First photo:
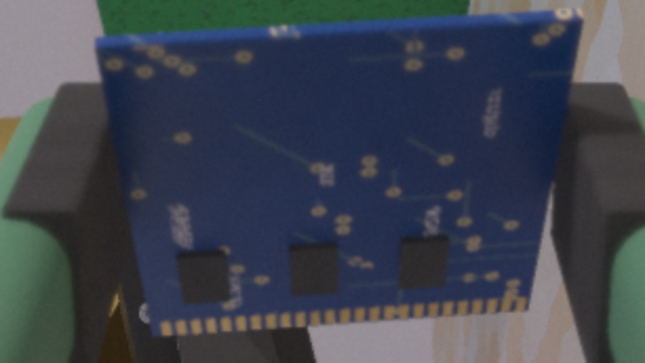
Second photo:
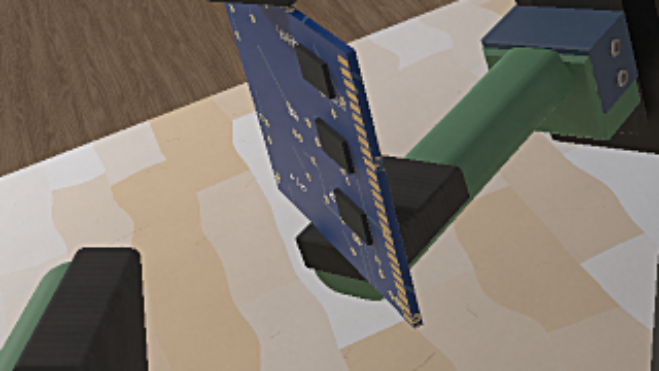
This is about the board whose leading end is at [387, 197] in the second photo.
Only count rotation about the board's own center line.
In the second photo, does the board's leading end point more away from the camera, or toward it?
Toward
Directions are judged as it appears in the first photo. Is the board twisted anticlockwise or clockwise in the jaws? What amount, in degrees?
4.3° anticlockwise
